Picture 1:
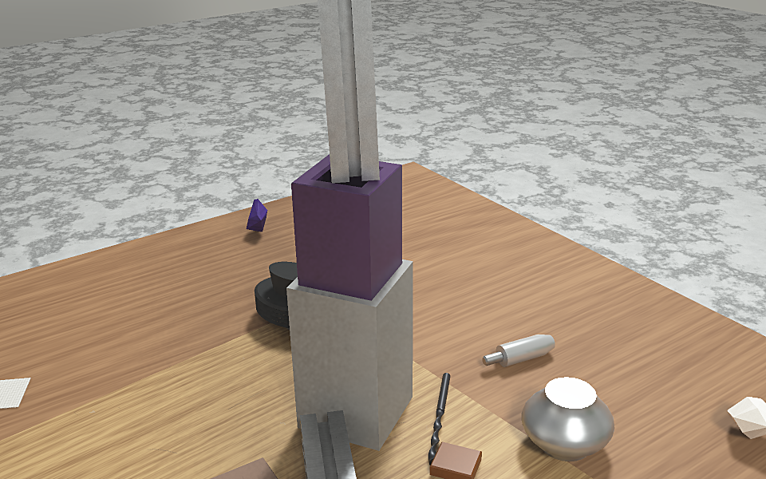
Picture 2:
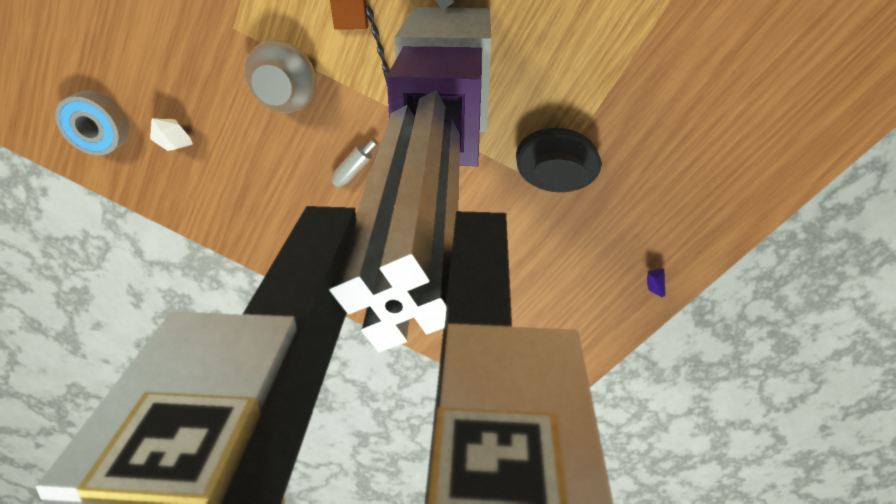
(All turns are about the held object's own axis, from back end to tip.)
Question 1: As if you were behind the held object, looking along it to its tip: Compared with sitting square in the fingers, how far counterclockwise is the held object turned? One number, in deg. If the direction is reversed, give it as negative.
27.6

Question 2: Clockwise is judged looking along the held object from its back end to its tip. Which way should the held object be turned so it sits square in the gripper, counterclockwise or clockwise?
Clockwise

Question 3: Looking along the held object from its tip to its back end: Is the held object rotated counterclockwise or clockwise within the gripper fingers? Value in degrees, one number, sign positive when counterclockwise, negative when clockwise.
-27.6

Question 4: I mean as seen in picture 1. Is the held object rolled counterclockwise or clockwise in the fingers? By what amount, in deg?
Counterclockwise, 27.6°
